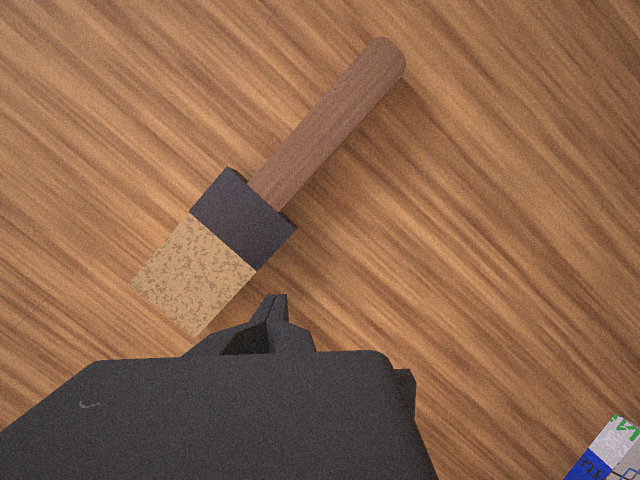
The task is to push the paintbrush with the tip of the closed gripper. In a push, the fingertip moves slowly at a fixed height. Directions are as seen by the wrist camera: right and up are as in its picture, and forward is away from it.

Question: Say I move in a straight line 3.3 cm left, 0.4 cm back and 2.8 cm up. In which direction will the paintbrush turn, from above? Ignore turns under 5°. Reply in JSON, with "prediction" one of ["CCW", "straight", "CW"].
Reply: {"prediction": "CW"}
